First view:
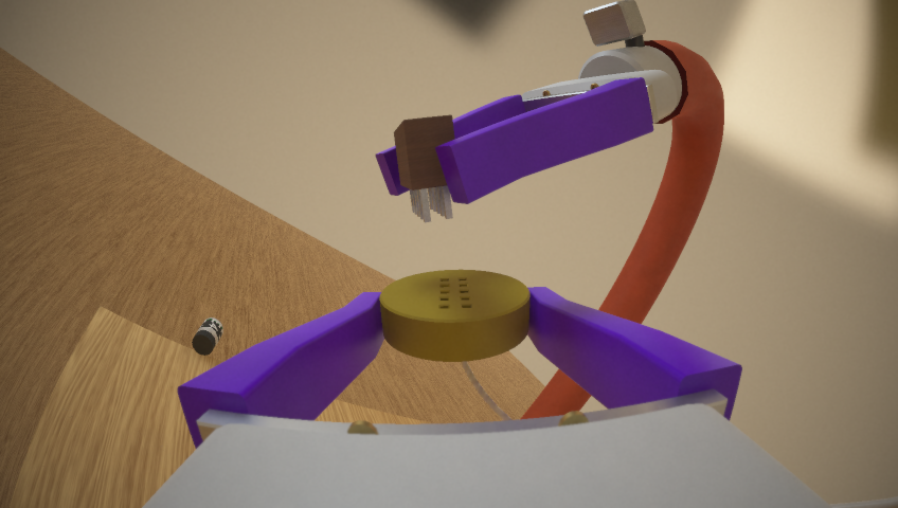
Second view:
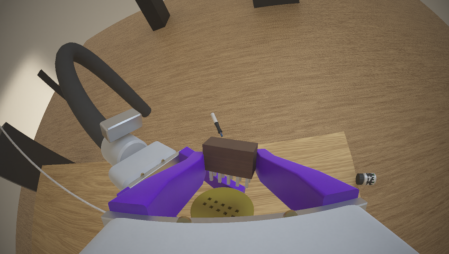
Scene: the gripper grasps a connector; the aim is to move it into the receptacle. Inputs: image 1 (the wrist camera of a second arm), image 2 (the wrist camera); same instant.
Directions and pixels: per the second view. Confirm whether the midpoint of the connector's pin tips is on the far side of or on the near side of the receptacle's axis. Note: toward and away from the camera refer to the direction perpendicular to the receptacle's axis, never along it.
Far side
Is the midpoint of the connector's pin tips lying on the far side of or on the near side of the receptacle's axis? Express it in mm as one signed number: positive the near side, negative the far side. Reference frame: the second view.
-3.3
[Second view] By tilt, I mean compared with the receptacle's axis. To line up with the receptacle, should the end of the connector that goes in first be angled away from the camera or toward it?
away
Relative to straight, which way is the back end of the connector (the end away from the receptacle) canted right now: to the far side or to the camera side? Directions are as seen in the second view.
Far side
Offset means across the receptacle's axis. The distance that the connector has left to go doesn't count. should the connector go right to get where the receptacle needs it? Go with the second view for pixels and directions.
no
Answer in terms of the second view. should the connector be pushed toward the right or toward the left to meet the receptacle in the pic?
toward the left
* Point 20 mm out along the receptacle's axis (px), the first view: (453,242)
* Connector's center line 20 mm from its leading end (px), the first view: (424,165)
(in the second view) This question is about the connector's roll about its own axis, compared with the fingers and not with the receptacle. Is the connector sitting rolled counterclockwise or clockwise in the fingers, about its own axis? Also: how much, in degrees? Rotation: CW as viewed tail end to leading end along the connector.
21 degrees clockwise
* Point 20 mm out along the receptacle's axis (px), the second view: (219,192)
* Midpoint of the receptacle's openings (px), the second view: (220,207)
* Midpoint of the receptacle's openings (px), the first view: (454,291)
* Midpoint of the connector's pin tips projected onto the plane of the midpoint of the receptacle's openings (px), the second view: (230,204)
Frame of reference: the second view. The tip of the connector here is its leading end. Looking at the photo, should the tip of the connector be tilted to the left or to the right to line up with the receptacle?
To the right.
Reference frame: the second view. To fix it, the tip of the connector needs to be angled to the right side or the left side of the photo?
It needs to be angled to the right side.
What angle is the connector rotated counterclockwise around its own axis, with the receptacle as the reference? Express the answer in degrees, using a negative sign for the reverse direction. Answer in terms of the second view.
12
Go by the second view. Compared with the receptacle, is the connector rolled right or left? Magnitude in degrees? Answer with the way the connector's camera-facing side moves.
12 degrees right
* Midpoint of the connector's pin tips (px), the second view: (230,181)
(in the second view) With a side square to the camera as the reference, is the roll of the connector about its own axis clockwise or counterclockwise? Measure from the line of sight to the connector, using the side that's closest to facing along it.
Clockwise
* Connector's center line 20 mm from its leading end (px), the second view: (230,161)
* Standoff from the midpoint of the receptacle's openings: 30.5 mm
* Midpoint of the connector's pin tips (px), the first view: (430,214)
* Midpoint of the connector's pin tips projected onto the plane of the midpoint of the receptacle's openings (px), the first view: (433,286)
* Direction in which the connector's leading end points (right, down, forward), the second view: [0.00, 0.94, 0.35]
